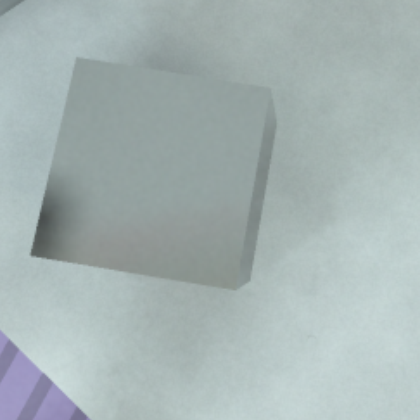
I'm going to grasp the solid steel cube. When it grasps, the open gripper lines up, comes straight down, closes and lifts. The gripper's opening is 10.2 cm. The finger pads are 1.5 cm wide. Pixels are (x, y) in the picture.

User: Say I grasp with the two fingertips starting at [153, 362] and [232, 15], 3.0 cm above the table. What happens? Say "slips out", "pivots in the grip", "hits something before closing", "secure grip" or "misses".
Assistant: secure grip
